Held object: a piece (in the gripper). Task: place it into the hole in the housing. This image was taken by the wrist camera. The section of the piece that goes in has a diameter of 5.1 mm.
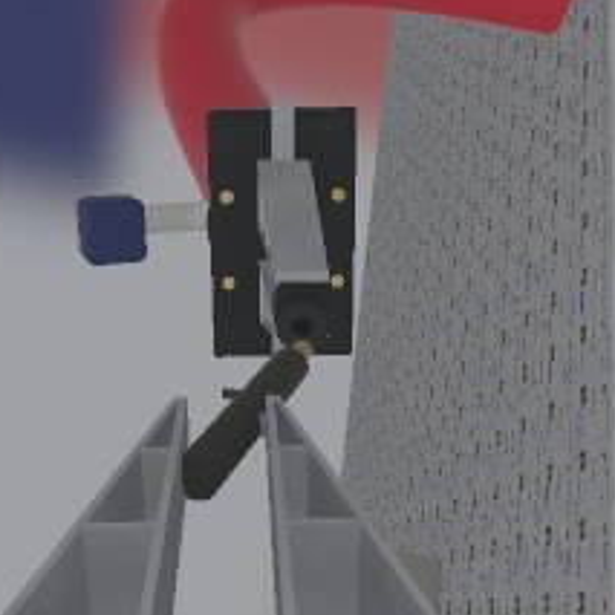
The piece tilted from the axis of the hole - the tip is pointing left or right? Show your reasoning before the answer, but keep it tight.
Tip at (303, 349)
50 mm back along its center line: (223, 444)
If it were straight, that would be at (322, 447)
The difference has a component of 97.0 px left
At about 5.29 px/mm, that's 97.0 / 5.29 = 18.3 mm
Its tail end leans asin(18.3 / 50) = 21° that way, so its tip points right
Final answer: Right
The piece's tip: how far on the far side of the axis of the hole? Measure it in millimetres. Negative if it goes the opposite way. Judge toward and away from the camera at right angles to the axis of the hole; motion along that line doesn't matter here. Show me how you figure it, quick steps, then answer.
Tip at (303, 349), hole at (302, 327)
Gap along the axis ≈ 8.7 mm
Pushed straight in, it lands at (300, 337)
Its miss has a component of 9.5 px away from the camera
Scale that way ≈ 3.71 px/mm
Offset = 9.5 / 3.71 = 2.6 mm
Final answer: 2.6
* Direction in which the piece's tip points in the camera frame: [0.38, -0.35, 0.86]
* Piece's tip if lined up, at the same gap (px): (304, 339)
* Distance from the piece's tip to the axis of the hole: 2.7 mm
